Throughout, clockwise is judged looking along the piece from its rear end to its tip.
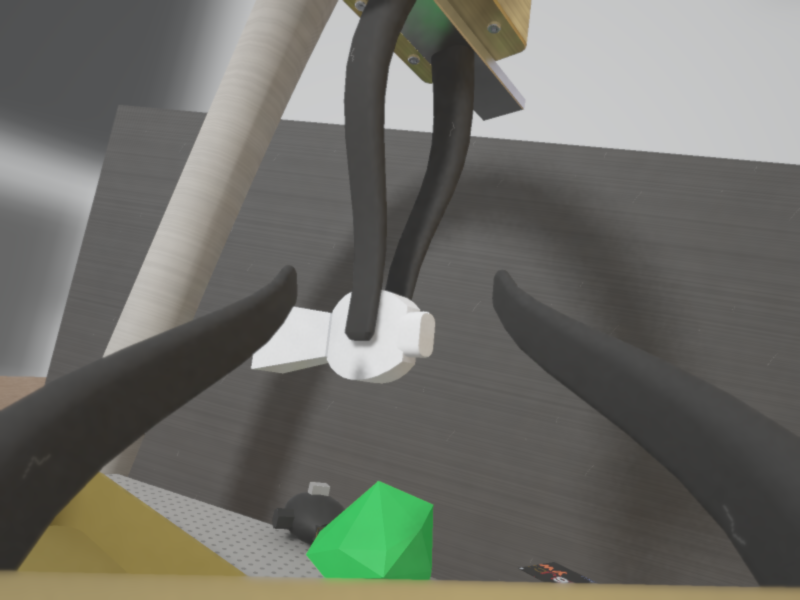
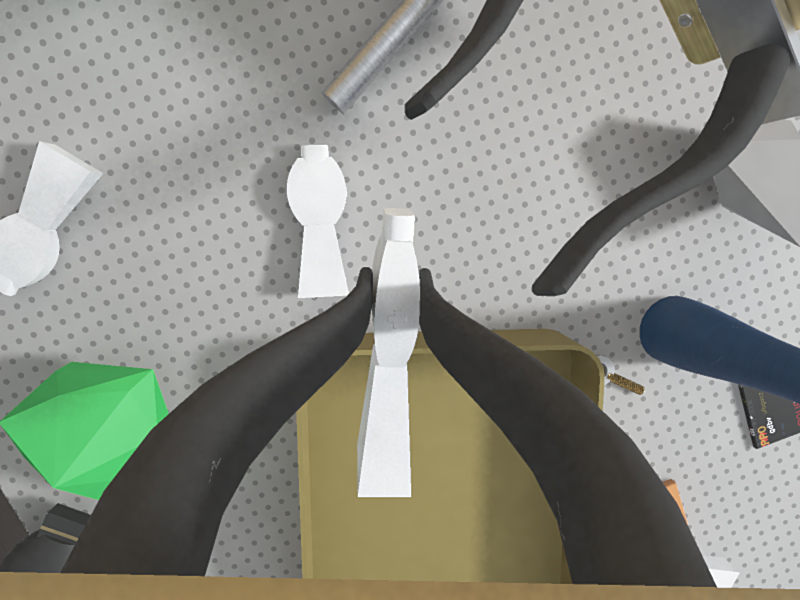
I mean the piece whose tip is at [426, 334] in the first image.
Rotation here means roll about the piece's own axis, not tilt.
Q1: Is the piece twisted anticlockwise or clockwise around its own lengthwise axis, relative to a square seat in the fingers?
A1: clockwise
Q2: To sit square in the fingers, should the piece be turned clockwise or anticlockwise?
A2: anticlockwise
